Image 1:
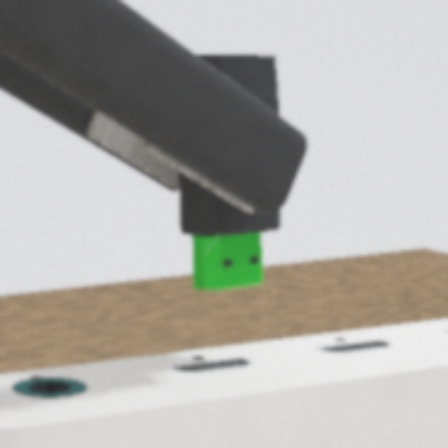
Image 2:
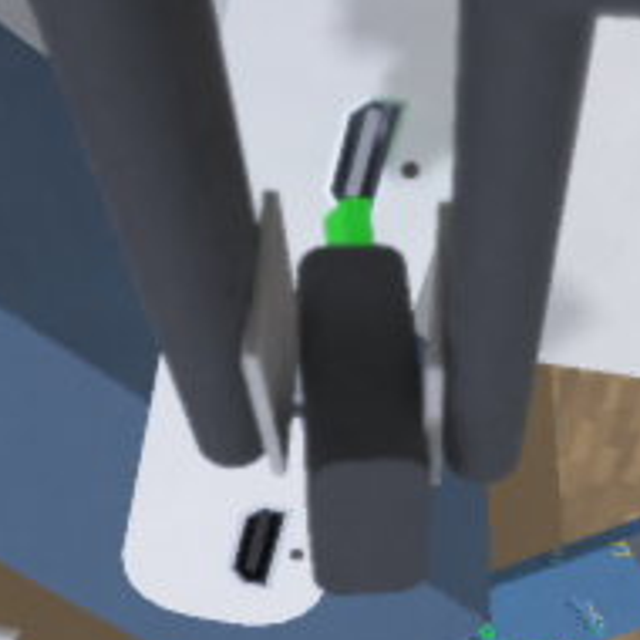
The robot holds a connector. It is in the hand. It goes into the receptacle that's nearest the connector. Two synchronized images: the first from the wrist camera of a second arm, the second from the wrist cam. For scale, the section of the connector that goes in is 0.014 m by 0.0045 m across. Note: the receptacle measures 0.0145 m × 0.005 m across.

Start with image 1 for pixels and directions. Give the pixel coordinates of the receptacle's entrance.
[213, 365]
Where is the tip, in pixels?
[232, 286]
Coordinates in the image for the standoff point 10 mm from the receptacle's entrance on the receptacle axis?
[215, 308]
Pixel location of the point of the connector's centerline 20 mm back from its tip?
[229, 165]
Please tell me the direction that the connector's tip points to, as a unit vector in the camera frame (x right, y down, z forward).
[0.02, 0.97, 0.23]
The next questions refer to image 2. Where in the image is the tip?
[346, 255]
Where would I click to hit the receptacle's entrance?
[362, 158]
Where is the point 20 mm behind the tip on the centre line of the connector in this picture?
[358, 388]
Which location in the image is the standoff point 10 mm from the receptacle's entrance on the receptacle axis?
[357, 211]
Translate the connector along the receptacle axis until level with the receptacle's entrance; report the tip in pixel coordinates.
[354, 181]
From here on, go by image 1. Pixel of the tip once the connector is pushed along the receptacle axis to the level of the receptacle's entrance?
[229, 364]
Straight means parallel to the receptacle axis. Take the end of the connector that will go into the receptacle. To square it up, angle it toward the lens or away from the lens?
Away from the lens
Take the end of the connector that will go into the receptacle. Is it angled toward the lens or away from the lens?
Toward the lens
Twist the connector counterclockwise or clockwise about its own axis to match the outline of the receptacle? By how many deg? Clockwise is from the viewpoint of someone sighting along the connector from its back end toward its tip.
13 degrees clockwise
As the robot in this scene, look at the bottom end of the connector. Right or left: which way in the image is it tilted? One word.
right
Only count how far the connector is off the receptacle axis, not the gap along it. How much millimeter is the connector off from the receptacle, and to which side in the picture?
2.7 mm to the right
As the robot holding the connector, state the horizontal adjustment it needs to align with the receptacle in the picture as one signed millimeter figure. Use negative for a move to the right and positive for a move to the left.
+2.7 mm
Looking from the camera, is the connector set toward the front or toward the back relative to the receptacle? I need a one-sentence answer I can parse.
It is set toward the back.
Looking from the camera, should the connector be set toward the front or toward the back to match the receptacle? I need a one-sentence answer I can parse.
It should be set toward the front.
